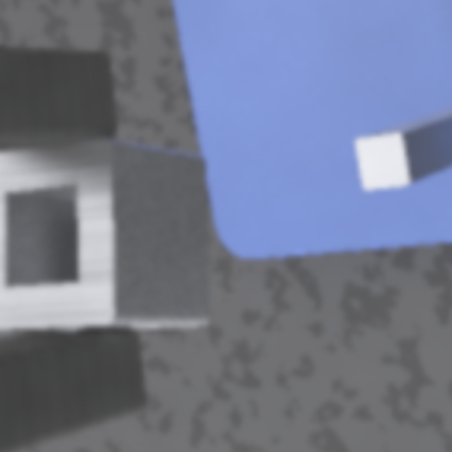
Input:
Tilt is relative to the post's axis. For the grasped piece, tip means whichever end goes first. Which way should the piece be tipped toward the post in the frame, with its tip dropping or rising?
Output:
rising

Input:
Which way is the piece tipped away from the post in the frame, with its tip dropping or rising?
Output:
dropping

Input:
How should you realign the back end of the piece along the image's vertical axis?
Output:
Tilt it down

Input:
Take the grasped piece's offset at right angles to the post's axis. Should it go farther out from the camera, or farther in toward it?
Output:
Farther in toward the camera, 5.3 mm.

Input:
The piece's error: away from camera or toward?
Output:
Away from the camera.

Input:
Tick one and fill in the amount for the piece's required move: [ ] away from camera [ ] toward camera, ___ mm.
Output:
Toward camera, 5.3 mm
